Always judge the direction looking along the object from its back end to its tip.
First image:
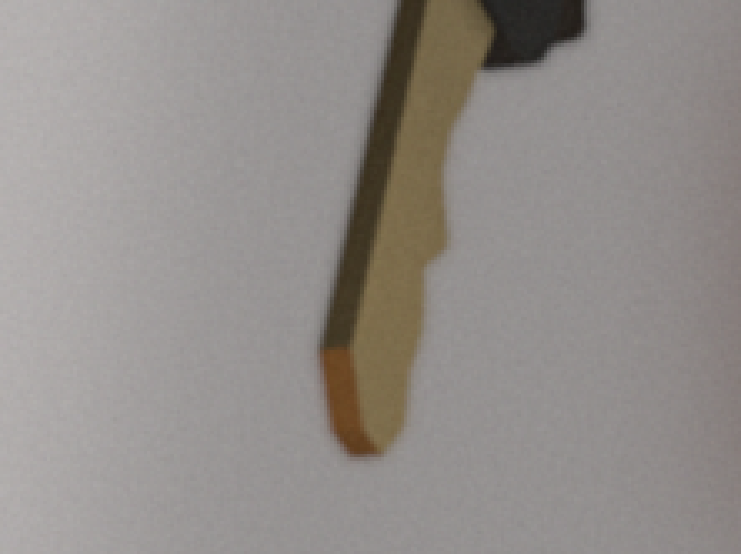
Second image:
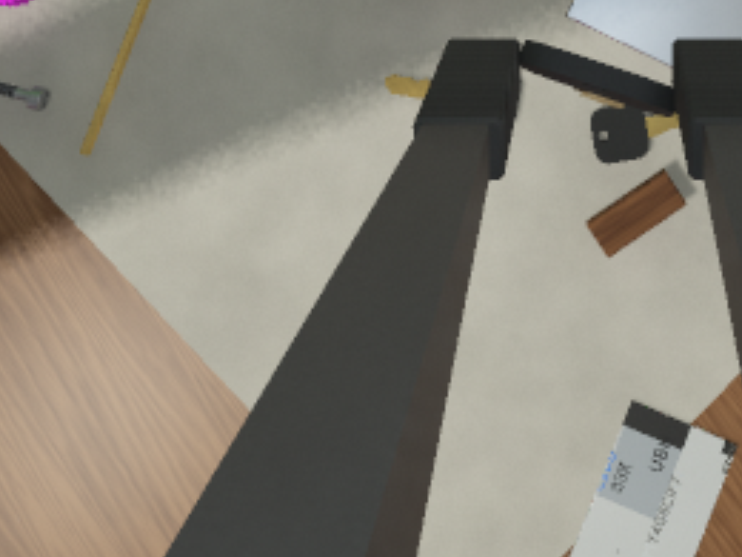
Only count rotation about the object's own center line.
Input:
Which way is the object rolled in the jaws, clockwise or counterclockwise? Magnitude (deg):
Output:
18° clockwise
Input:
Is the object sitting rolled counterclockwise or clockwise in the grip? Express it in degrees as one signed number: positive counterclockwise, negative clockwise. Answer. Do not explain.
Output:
-18
